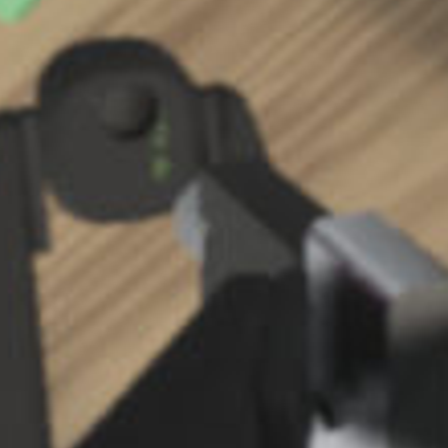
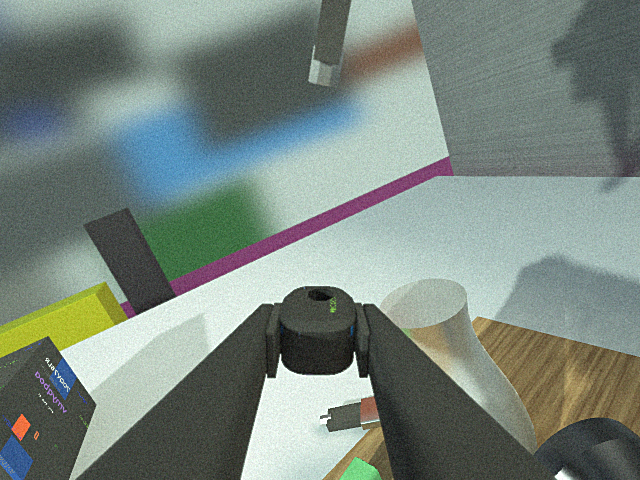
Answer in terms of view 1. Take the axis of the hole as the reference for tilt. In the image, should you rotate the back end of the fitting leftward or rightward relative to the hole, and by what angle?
Leftward, 10.6°

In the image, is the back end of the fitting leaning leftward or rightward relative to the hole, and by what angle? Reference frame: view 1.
Rightward, 10.6°

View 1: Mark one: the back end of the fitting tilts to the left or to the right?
right

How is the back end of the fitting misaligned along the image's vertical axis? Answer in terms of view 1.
Tilted down

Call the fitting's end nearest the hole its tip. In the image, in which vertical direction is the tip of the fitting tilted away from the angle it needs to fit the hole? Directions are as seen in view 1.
Up

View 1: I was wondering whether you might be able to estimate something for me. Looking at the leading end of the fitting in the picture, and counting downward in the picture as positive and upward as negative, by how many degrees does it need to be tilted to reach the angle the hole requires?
+5.1°

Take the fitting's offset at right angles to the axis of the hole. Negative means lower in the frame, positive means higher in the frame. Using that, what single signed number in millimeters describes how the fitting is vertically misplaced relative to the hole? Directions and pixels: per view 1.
+3 mm

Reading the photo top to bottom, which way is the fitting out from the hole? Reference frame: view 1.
Toward the top
